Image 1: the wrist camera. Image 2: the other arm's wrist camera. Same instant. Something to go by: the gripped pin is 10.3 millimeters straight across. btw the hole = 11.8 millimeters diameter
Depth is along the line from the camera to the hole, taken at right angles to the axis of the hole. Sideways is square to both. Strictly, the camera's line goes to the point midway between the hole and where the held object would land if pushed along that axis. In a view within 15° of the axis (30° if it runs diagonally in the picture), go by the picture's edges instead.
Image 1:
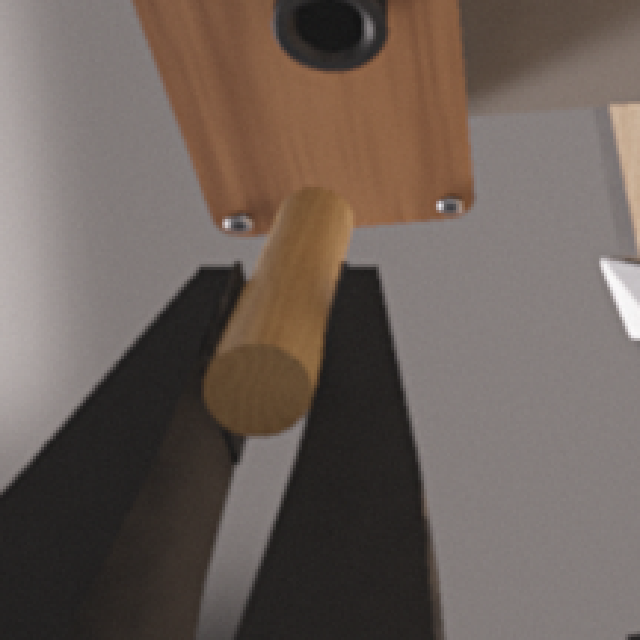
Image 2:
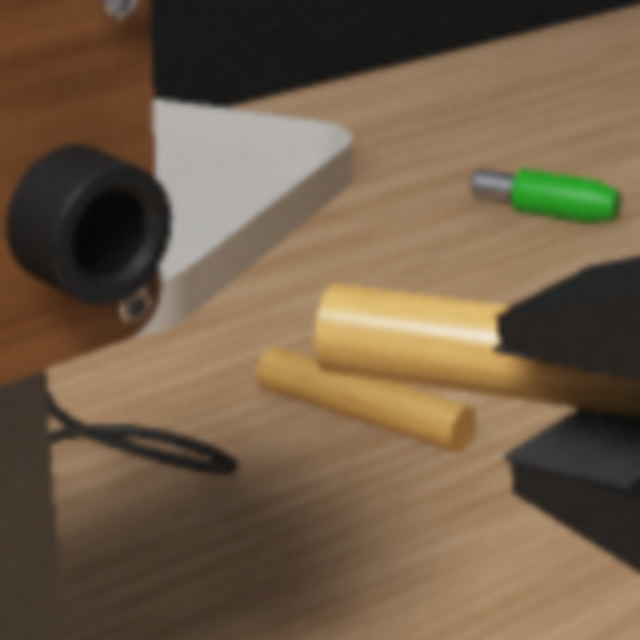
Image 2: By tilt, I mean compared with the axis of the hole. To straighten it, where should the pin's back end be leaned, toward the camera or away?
It should be leaned toward the camera.
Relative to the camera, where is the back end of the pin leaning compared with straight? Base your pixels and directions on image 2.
Away from the camera
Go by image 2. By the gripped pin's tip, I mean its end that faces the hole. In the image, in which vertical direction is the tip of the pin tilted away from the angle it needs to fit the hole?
Down
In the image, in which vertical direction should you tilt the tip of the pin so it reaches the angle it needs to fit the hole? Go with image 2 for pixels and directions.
Up
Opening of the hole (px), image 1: (330, 30)
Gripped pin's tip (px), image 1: (315, 220)
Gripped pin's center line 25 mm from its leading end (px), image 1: (293, 286)
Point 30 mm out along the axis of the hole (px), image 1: (326, 155)
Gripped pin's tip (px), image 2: (329, 328)
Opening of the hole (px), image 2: (115, 236)
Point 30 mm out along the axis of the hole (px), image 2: (259, 304)
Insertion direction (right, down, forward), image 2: [-0.66, -0.19, 0.72]
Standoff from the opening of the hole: 4.31 cm
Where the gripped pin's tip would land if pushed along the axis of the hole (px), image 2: (115, 227)
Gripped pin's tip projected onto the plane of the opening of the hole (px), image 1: (323, 30)
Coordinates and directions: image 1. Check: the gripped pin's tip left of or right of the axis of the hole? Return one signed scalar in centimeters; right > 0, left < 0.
-0.12
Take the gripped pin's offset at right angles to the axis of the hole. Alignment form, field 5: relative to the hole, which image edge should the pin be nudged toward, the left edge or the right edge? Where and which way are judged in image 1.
Right edge
